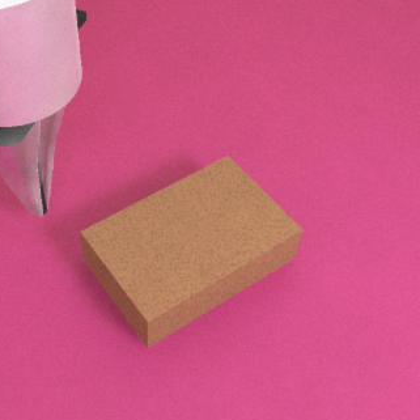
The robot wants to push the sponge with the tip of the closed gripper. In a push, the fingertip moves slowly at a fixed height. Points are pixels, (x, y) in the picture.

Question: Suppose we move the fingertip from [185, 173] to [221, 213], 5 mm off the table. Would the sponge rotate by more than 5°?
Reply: Yes
